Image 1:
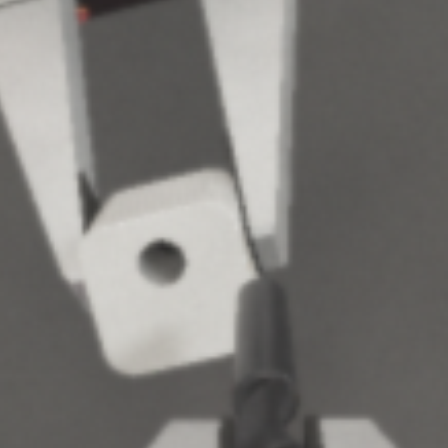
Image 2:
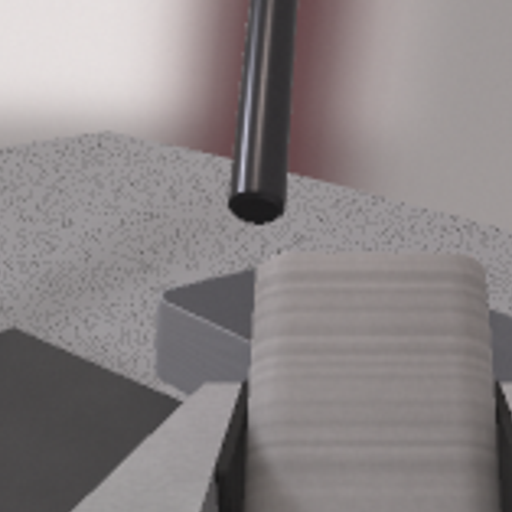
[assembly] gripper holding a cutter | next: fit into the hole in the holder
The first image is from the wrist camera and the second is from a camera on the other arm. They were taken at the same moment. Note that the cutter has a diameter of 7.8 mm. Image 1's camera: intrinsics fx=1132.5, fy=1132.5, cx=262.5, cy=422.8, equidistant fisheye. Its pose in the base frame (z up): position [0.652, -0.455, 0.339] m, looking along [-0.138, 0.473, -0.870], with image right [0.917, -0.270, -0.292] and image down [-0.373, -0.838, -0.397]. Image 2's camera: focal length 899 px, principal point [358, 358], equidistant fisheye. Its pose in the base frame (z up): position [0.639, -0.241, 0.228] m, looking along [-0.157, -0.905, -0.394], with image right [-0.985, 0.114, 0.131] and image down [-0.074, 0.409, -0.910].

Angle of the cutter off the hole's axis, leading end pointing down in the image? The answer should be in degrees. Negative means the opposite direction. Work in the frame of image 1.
0

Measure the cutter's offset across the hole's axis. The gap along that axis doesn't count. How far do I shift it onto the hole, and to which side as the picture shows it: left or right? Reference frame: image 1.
16.2 mm to the left

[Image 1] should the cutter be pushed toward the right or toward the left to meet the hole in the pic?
toward the left

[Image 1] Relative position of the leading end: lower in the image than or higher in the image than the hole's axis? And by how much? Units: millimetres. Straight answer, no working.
lower, 2.3 mm

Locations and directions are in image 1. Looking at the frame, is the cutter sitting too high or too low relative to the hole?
Too low

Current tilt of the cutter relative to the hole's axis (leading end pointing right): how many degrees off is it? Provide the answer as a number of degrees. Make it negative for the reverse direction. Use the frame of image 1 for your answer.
0

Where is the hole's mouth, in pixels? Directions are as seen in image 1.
[161, 263]

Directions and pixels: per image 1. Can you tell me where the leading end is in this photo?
[261, 300]

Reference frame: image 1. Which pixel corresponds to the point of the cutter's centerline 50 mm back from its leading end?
[266, 424]

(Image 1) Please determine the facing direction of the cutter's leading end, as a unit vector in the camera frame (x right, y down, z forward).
[-0.01, -0.37, 0.93]

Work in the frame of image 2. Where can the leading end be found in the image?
[256, 211]

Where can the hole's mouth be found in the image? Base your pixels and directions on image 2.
[371, 287]

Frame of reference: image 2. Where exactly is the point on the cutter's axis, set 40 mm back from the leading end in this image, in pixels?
[273, 9]

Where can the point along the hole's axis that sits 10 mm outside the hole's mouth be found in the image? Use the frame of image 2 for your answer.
[370, 218]

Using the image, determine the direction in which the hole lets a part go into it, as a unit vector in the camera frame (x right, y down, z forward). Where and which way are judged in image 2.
[0.00, 0.91, -0.43]

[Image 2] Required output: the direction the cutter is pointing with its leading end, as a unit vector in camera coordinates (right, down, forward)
[0.00, 0.91, -0.43]

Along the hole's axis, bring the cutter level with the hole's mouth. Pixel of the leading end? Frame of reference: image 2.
[250, 311]

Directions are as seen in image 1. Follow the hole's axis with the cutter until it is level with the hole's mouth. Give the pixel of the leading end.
[260, 275]

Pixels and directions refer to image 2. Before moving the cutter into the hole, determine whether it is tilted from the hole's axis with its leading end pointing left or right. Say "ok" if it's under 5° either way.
ok

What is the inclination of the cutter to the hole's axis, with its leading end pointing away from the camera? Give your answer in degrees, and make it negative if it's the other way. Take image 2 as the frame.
0

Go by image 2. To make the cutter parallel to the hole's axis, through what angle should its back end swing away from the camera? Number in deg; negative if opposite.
0
